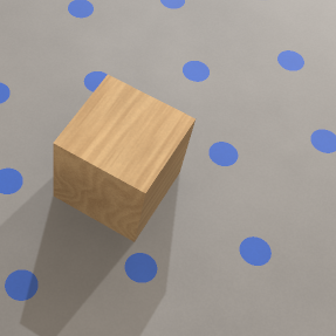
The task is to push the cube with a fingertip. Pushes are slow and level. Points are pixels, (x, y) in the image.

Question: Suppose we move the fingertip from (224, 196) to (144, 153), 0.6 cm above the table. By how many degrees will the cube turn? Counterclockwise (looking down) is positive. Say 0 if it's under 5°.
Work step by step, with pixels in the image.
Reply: In the image, it goes mostly left.
The center of mass is at (121, 159). Projected to the push's height, it's at (118, 176).
The push's line passes above the center of mass.
Pushing left, above the center of mass, turns it counterclockwise.
Answer: 50
